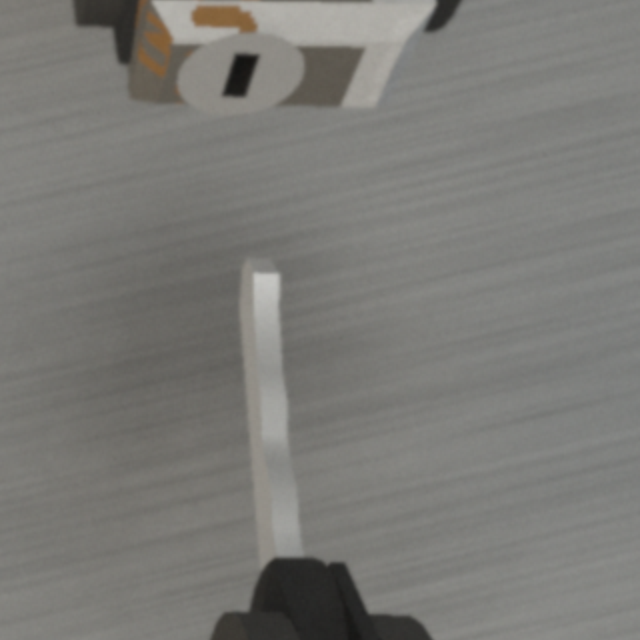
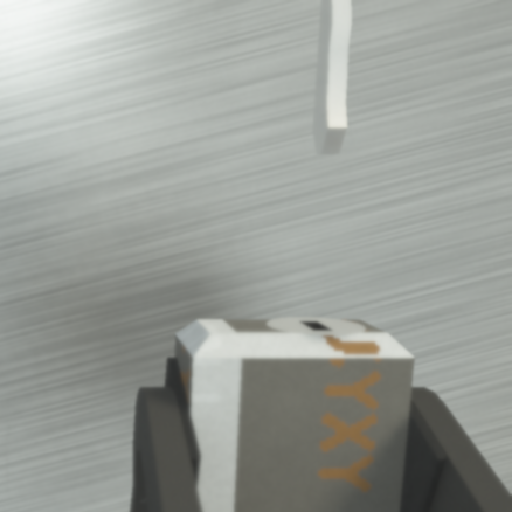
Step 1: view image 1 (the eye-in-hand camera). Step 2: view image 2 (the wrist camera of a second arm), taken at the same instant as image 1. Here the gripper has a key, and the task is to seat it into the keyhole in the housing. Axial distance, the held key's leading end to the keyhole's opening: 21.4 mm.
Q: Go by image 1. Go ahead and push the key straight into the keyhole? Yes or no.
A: Yes. It's lined up and straight, so guide it straight in.
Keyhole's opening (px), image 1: (240, 75)
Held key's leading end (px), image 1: (256, 263)
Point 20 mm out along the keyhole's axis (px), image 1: (255, 250)
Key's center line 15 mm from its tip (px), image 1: (269, 409)
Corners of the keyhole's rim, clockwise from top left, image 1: (234, 52), (260, 53), (245, 97), (220, 96)
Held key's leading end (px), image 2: (327, 153)
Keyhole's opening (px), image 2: (315, 326)
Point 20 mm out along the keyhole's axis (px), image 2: (326, 165)
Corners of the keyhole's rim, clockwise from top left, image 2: (298, 321), (317, 321), (333, 330), (313, 330)
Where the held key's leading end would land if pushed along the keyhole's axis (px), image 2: (315, 326)
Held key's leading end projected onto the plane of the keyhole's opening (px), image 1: (240, 75)
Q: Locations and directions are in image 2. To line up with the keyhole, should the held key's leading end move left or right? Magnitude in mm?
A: 0 mm
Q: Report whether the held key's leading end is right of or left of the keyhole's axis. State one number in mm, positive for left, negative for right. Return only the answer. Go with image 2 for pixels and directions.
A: 0
